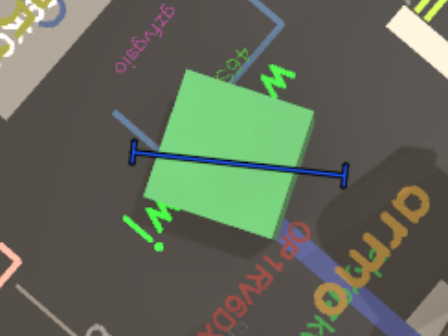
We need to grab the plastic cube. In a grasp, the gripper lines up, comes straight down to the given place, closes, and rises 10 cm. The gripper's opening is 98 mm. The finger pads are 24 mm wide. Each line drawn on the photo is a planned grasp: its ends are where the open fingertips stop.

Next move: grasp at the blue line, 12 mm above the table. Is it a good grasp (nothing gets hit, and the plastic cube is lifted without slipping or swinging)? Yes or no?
Yes
